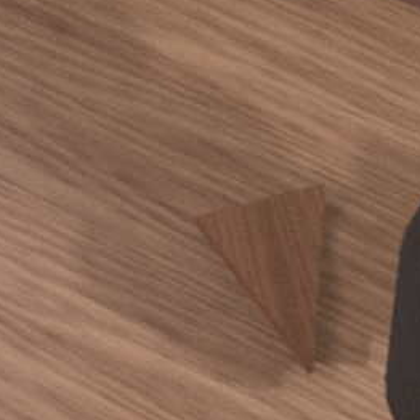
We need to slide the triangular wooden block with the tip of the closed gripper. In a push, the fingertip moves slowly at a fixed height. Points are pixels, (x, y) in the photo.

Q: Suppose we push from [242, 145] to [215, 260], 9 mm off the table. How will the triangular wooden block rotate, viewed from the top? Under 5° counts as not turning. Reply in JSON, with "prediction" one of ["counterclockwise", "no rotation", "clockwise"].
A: {"prediction": "counterclockwise"}
